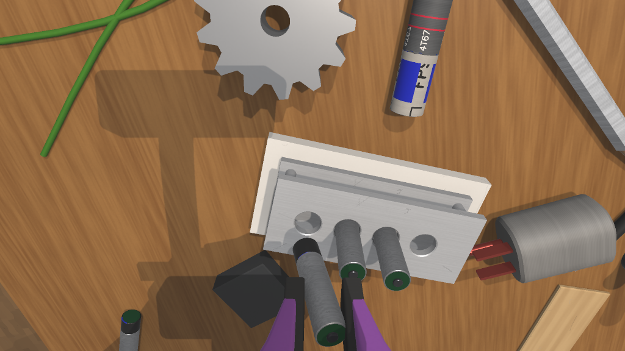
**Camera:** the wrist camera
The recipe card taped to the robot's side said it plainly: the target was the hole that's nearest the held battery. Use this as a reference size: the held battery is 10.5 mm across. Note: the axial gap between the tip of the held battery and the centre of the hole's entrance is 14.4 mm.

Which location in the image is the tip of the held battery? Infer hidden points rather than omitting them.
(305, 247)

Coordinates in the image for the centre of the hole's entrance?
(307, 223)

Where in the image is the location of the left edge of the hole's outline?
(294, 223)

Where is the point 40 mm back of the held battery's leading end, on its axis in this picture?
(328, 325)

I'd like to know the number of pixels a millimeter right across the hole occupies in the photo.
2.3

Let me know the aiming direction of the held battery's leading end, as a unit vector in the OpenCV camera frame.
[-0.20, -0.46, 0.87]

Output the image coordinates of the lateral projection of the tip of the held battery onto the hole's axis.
(307, 244)

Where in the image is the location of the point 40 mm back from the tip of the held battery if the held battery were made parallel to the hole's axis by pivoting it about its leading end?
(303, 327)

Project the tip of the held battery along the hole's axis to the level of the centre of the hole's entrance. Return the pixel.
(305, 227)

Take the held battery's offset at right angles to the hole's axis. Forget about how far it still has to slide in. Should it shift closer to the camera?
Yes

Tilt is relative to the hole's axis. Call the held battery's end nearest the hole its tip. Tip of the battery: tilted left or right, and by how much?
Left by 12°

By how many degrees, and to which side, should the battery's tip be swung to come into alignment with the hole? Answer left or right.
12 degrees, right

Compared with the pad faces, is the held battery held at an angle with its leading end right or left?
left
